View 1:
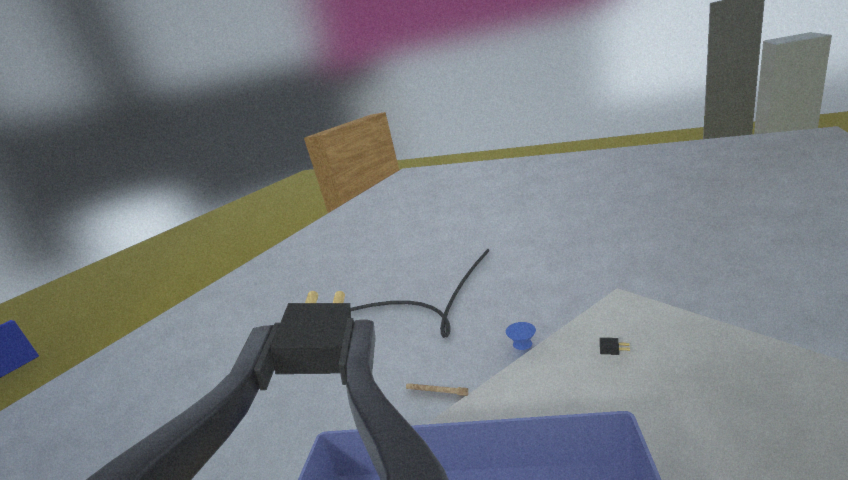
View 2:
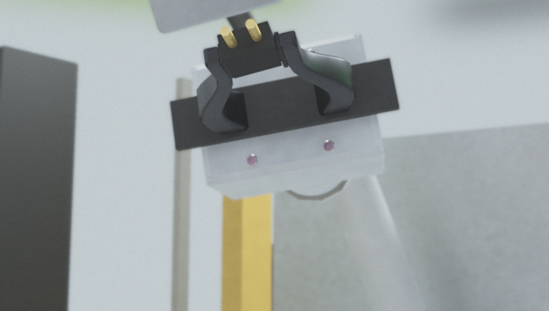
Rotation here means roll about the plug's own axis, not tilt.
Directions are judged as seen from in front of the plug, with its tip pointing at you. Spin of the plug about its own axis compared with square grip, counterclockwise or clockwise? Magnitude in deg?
counterclockwise, 4.3 degrees
